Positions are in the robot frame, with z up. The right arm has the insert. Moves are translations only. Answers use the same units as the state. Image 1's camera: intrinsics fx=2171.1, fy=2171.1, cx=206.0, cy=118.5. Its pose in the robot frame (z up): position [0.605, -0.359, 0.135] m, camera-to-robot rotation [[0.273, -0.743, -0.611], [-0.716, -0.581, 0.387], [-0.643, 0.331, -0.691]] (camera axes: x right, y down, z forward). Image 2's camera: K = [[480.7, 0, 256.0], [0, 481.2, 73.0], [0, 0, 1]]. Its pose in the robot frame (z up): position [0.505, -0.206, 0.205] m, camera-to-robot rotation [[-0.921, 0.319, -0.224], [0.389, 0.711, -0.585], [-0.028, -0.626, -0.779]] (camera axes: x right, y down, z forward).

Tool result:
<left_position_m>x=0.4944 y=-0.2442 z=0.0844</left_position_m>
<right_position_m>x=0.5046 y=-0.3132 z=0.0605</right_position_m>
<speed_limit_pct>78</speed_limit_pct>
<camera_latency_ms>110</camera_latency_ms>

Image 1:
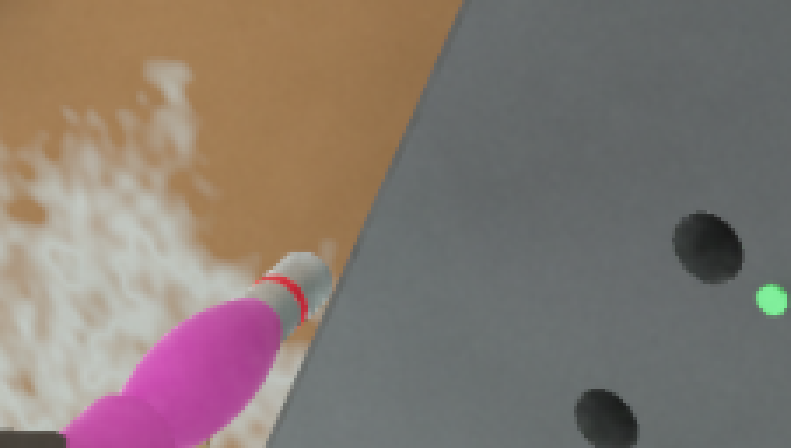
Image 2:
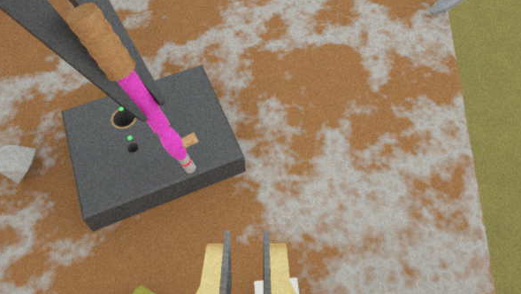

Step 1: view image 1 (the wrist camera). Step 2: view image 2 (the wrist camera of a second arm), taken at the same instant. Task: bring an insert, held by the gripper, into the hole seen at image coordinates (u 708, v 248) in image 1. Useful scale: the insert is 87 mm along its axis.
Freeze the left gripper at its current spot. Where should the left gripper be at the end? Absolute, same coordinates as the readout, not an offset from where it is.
x=0.4944 y=-0.2442 z=0.0844
